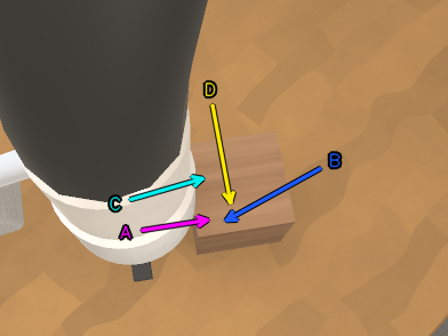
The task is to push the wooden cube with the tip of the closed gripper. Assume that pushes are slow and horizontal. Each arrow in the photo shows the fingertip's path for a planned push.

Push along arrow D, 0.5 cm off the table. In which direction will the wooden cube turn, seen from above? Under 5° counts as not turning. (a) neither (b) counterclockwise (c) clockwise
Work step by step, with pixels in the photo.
The push goes from (212, 105) to (230, 202).
In the photo, it goes mostly down.
The center of mass is at (234, 196). Projected to the push's height, it's at (231, 205).
The push's line passes through the center of mass.
Pushing down, through the center of mass, slides it with almost no turn.
Answer: a
